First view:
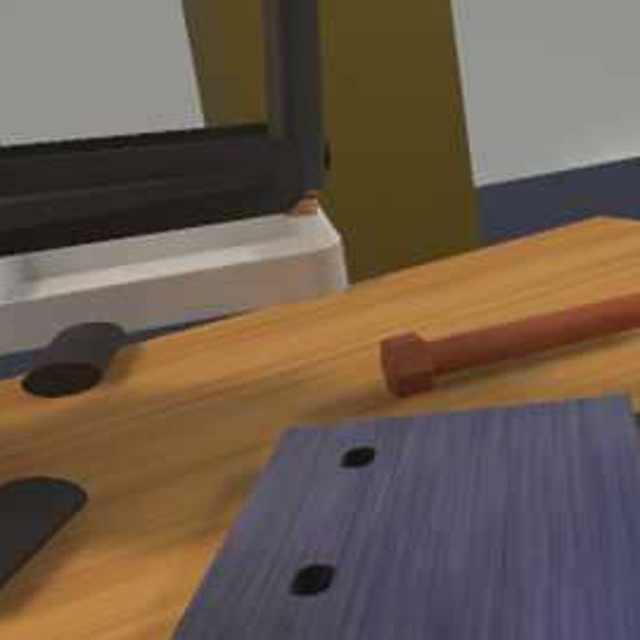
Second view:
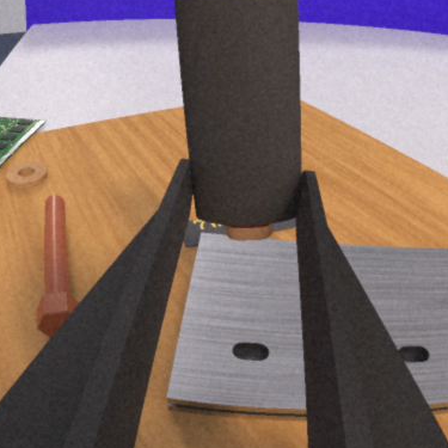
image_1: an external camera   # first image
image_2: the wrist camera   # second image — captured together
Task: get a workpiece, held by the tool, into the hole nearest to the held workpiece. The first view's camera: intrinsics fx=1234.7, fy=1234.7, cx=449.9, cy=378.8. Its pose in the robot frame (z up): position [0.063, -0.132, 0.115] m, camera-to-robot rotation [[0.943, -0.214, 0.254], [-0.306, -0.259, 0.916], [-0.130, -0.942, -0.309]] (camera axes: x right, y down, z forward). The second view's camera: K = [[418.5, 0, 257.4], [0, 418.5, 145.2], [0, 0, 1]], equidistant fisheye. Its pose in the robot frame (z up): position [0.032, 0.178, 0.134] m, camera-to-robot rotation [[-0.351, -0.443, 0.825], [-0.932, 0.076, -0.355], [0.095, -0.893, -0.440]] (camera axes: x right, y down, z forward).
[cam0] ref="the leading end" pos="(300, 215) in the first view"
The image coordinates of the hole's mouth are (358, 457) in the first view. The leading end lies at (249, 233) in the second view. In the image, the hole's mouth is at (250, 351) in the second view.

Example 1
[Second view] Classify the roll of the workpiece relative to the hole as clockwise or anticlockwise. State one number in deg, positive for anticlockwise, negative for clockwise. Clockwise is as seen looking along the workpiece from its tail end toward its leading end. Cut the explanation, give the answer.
0
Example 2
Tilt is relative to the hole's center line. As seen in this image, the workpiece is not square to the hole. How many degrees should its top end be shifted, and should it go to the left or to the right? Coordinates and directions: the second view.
9 degrees, to the right
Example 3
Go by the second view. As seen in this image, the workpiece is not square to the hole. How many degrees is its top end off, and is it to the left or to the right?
9 degrees, to the left
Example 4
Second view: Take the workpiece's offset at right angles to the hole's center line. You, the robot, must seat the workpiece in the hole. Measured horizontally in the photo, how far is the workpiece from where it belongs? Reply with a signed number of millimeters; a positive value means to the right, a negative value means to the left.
-5 mm
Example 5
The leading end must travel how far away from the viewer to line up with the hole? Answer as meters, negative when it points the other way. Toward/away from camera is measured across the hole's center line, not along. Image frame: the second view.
+0.005
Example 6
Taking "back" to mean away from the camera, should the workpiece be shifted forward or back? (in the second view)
back
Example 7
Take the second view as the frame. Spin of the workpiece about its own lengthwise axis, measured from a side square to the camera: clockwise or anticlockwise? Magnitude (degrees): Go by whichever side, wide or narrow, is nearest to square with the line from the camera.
clockwise, 4°
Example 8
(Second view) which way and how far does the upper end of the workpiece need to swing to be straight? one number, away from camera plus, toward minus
-5°
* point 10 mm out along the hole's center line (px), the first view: (351, 418)
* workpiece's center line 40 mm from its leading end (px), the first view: (292, 33)
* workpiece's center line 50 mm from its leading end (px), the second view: (237, 31)
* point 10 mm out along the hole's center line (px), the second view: (253, 334)
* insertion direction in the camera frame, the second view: [-0.09, 0.89, 0.44]
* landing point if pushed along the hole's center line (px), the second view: (235, 361)
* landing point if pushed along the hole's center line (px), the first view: (340, 451)
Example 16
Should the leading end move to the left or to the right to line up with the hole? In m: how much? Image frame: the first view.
right, 0.004 m
